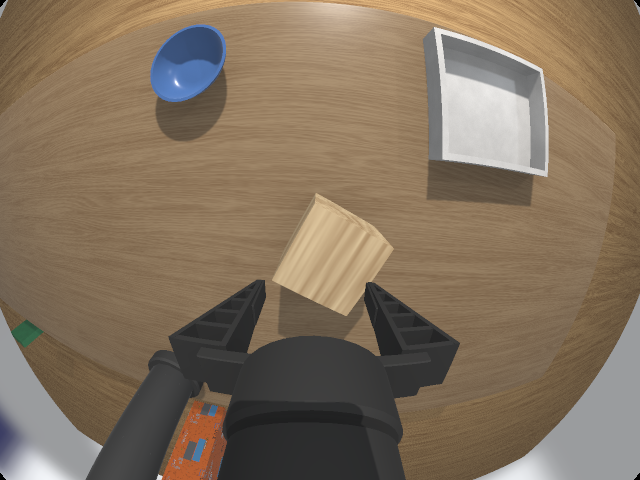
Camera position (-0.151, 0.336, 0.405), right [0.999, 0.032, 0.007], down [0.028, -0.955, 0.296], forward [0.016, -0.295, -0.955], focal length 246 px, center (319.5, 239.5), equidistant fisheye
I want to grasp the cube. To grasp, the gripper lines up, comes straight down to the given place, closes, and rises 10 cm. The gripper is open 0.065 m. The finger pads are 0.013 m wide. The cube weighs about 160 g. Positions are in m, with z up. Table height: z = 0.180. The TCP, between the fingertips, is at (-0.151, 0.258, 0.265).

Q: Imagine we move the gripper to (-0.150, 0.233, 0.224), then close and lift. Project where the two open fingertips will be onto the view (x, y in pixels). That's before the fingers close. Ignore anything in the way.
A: (278, 292) and (354, 293)

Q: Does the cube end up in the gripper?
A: No.

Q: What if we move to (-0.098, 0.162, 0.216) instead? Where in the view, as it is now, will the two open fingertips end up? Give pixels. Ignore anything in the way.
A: (333, 349) and (395, 346)

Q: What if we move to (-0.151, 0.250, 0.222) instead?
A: (276, 273) and (354, 274)

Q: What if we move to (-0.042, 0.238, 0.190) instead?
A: (392, 272) and (448, 271)
